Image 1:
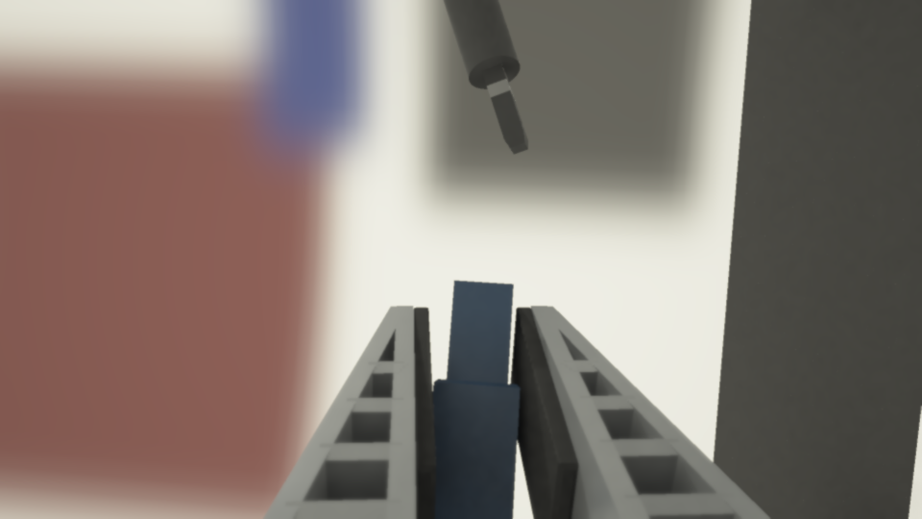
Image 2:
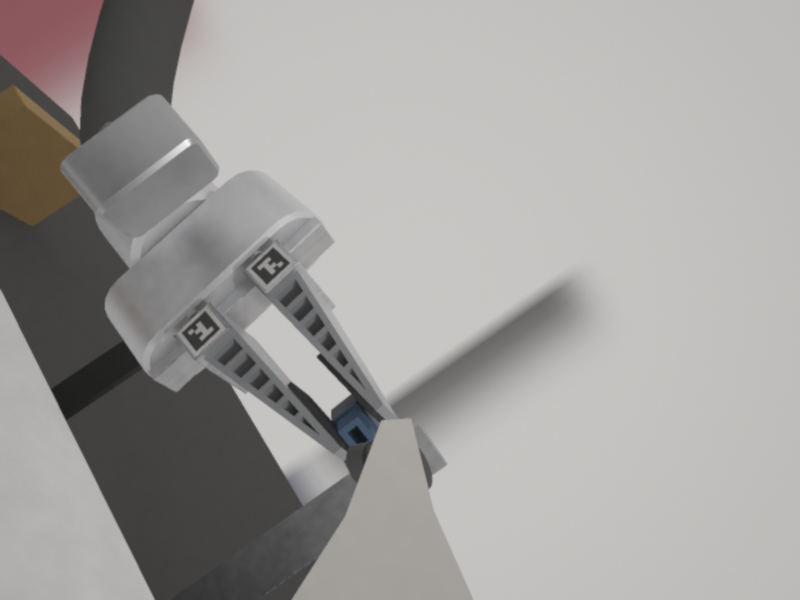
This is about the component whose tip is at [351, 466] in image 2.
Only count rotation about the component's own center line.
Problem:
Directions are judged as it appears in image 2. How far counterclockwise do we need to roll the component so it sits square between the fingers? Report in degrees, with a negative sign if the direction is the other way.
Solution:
-16
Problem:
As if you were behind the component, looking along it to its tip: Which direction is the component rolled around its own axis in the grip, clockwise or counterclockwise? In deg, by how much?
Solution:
counterclockwise, 16 degrees
